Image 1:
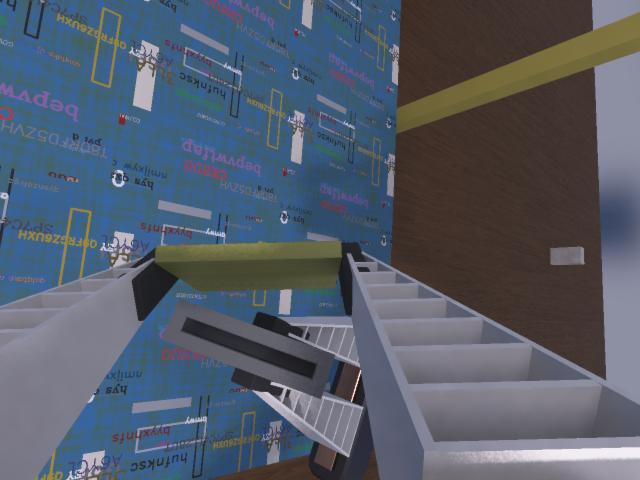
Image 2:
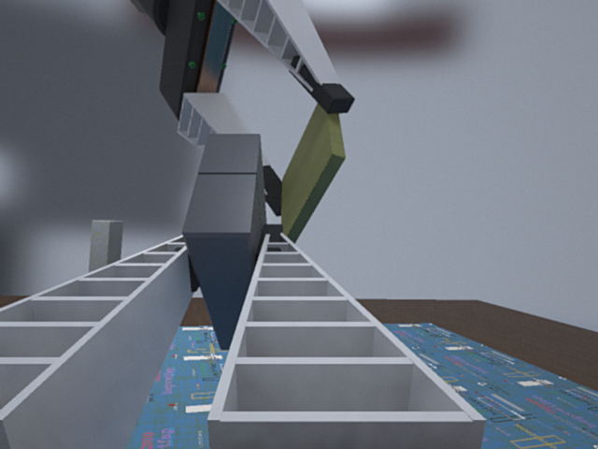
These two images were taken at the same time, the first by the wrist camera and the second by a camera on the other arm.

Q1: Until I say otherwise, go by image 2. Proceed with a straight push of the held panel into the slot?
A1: No. Roll the held panel 20.7° clockwise, as seen from its tail end. Shift the held panel 32.2 mm left. Then slide it straight in.
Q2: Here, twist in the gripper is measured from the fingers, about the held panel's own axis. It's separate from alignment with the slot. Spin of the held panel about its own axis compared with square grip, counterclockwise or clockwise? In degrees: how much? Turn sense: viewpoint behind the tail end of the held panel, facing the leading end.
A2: 0.0°
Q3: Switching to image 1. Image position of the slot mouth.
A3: x=247, y=346
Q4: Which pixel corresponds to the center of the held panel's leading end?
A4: x=267, y=283
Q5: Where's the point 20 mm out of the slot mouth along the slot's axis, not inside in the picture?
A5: x=240, y=344
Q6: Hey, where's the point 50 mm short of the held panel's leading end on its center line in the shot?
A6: x=252, y=258
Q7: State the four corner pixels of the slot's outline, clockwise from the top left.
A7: x=186, y=316, x=316, y=364, x=311, y=378, x=180, y=330
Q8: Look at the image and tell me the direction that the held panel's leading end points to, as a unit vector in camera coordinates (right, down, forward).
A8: [0.01, 0.29, 0.96]
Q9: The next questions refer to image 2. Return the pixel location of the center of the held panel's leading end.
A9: x=309, y=208
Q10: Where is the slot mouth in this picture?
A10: x=244, y=206
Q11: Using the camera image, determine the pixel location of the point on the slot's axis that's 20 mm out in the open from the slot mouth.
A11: x=247, y=180
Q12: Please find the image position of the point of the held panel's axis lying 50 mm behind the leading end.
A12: x=306, y=148
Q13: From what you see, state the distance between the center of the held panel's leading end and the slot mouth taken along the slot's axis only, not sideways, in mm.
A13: 0.7 mm
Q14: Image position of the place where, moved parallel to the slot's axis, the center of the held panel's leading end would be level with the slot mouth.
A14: x=309, y=209
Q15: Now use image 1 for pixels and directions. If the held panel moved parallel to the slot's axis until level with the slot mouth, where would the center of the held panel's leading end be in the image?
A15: x=267, y=284
